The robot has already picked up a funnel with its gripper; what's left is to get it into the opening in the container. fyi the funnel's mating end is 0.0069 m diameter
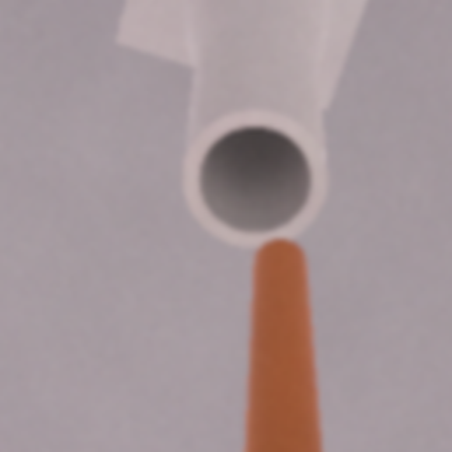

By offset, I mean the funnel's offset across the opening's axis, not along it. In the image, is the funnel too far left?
No
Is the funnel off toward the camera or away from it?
toward
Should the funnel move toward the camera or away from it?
away
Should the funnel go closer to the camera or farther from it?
Farther
